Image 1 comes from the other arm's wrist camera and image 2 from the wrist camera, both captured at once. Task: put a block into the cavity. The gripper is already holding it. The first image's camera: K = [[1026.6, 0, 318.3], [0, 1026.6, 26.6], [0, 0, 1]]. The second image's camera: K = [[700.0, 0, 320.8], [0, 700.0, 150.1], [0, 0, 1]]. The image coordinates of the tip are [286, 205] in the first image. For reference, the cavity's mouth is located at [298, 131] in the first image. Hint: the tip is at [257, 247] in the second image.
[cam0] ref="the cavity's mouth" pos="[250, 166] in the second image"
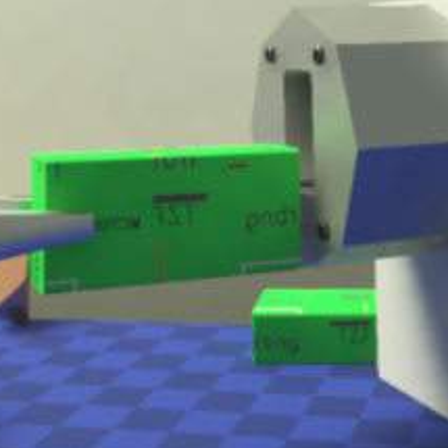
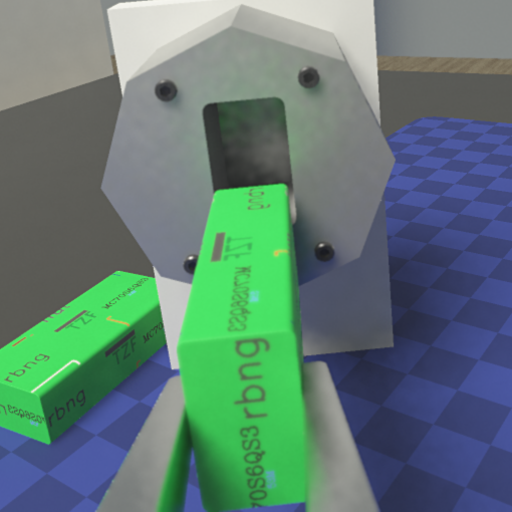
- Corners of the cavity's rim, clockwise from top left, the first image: [283, 69], [311, 70], [315, 197], [286, 188]
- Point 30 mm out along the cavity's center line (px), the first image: [190, 139]
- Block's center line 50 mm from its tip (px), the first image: [98, 218]
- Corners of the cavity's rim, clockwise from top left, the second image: [200, 103], [283, 96], [297, 225], [219, 233]
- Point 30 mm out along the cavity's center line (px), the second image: [243, 218]
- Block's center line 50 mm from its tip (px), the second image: [250, 368]
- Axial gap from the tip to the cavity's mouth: 3.9 mm
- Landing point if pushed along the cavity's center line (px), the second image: [258, 240]
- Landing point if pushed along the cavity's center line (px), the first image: [300, 204]
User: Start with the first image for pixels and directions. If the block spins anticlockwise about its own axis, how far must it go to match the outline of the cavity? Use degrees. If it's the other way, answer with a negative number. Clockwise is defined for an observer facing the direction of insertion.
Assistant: 0
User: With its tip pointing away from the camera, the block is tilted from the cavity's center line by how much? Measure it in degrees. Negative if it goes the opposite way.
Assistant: 1
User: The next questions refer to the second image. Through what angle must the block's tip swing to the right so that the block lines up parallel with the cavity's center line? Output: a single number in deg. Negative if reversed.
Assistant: 0
